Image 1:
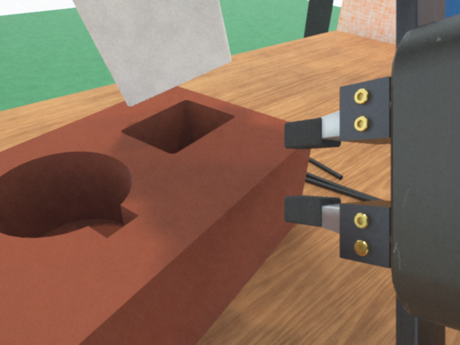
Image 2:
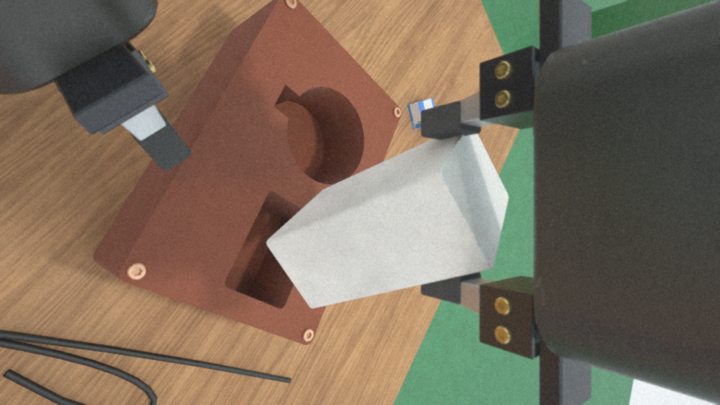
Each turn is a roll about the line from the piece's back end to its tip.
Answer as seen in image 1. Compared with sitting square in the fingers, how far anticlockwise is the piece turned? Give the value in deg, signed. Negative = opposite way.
+28.9

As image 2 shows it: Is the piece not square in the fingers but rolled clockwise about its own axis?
no

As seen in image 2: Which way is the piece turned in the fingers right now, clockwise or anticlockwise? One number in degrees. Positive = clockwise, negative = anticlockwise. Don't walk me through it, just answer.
-28.9

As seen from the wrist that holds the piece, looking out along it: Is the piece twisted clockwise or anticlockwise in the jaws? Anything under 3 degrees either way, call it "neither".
anticlockwise

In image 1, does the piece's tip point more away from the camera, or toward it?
away
